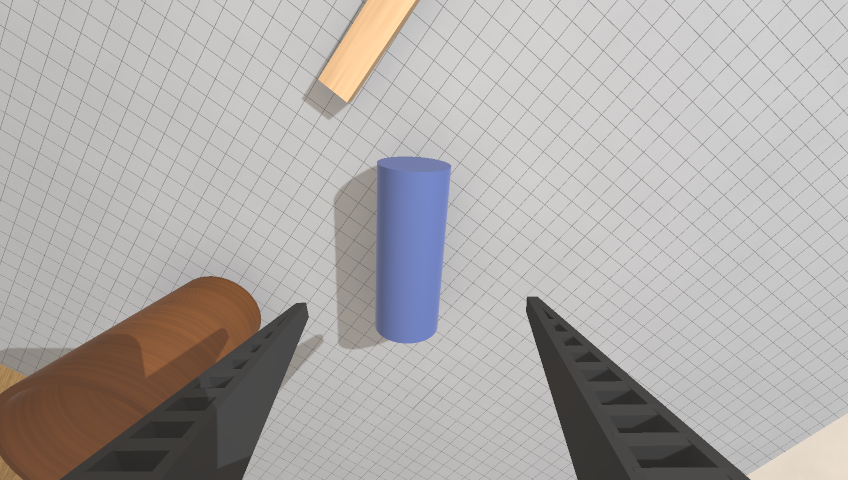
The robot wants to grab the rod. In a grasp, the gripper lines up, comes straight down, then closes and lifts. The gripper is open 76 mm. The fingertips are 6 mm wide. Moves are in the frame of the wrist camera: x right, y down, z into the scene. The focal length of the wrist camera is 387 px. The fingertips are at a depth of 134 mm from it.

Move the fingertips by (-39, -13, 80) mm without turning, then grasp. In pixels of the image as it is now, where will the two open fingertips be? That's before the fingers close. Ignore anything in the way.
(281, 259) and (417, 255)

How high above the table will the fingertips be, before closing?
22 mm

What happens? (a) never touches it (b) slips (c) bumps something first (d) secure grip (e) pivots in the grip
c

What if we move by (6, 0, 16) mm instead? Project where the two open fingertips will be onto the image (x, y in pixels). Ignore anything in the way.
(334, 302) and (531, 297)

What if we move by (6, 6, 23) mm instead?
(340, 313) and (527, 308)
